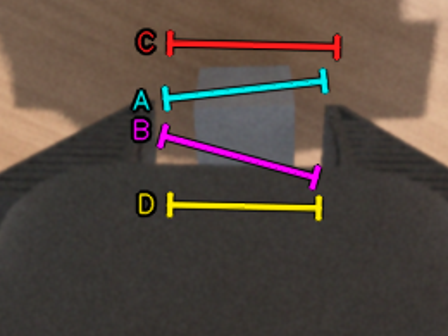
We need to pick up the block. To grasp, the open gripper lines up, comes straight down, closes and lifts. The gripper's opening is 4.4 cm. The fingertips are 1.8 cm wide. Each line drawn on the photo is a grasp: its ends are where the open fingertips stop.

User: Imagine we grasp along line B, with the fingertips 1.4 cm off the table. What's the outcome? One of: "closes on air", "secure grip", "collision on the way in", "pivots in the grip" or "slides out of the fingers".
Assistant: secure grip
